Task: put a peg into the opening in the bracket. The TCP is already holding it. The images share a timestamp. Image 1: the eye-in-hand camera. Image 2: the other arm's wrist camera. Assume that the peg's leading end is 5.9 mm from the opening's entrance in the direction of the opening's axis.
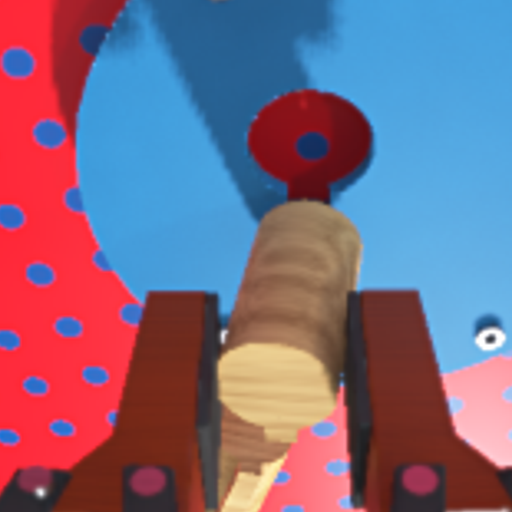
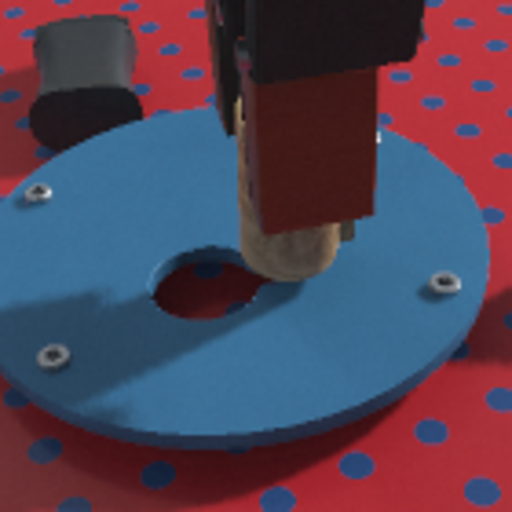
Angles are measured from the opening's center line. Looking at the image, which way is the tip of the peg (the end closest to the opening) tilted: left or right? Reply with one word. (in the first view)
right

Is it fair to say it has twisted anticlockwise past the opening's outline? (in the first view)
Yes

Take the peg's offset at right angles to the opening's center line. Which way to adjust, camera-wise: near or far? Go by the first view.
Near.

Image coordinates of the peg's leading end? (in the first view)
[309, 244]

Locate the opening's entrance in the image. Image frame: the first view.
[310, 146]

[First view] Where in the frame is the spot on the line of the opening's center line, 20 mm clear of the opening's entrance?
[313, 210]

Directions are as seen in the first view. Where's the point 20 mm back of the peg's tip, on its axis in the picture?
[292, 316]

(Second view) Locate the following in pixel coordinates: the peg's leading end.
[288, 244]

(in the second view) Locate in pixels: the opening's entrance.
[205, 281]

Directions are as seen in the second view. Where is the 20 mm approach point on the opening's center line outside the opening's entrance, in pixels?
[196, 204]

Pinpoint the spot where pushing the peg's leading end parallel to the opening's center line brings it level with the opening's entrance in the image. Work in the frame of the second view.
[289, 265]

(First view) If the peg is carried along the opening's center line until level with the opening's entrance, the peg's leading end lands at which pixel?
[308, 225]
